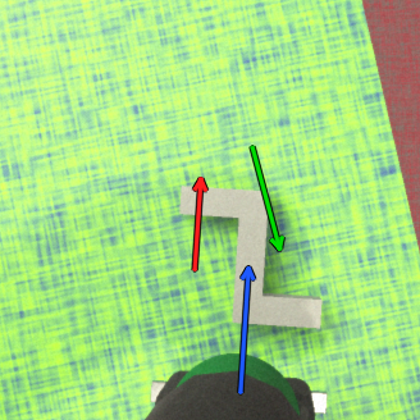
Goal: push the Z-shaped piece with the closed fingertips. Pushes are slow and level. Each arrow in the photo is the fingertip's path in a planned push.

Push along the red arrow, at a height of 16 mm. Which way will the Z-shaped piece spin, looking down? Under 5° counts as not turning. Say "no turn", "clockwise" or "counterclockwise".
clockwise

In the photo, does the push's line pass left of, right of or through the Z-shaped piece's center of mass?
Left of it

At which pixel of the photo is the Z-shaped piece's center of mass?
[251, 256]

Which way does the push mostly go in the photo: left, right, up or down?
up

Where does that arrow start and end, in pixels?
From [194, 269] to [200, 179]
